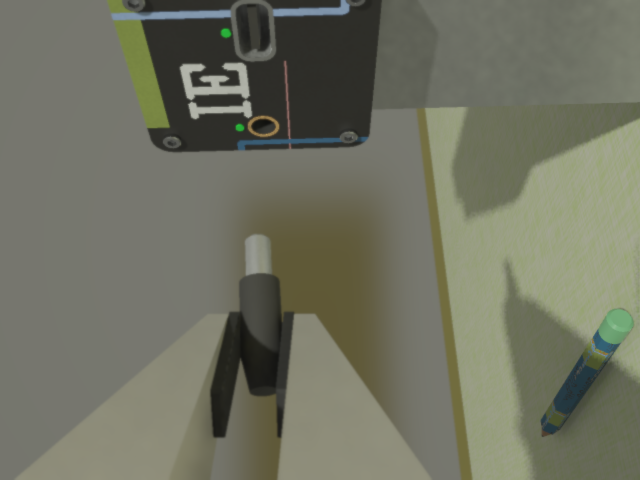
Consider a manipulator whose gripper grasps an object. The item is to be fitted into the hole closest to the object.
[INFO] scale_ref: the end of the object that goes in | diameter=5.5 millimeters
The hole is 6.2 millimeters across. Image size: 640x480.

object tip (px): (257, 238)
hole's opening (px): (263, 126)
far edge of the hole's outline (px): (263, 134)
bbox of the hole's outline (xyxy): [251, 118, 275, 134]
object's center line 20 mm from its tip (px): (261, 321)
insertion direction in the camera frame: [-0.04, -0.86, 0.52]
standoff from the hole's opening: 35.7 mm
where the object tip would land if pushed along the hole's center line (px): (258, 113)
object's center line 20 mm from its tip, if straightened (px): (256, 321)
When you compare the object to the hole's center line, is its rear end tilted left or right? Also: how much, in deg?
right, 2 degrees
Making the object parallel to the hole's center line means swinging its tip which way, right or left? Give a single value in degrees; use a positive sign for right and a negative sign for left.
2
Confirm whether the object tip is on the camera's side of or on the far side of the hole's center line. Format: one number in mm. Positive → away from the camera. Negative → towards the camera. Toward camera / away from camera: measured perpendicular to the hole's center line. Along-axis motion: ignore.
-4.8
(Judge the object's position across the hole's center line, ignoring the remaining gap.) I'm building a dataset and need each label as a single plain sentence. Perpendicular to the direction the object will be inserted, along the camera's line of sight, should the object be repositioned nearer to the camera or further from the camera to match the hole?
It should be repositioned further from the camera.
